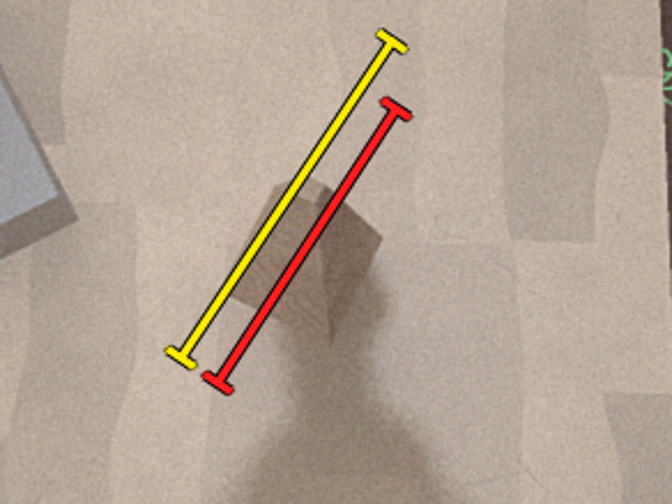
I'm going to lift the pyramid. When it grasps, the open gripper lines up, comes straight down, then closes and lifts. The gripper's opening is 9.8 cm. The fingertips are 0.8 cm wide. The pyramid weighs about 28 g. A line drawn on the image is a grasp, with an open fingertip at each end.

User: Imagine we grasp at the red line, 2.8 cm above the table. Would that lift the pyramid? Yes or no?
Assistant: Yes
